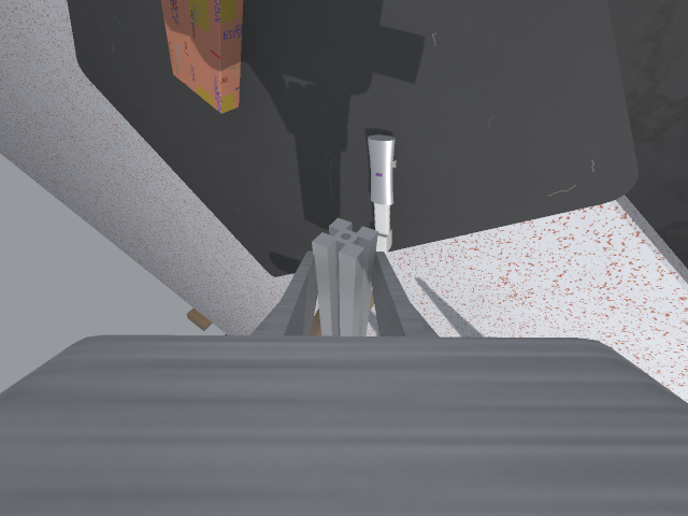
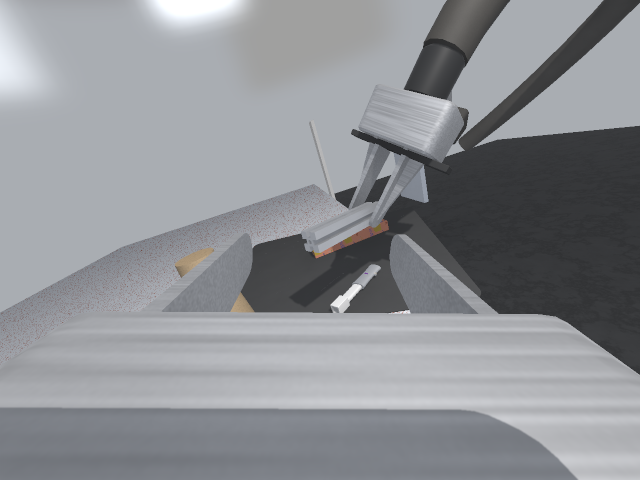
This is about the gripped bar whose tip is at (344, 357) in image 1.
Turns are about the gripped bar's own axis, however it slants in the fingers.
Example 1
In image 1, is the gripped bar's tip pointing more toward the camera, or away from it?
Away
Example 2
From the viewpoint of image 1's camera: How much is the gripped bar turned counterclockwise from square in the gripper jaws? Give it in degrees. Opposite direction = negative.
-30
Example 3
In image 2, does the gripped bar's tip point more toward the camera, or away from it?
Toward
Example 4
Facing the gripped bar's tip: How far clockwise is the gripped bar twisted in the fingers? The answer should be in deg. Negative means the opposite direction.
-30
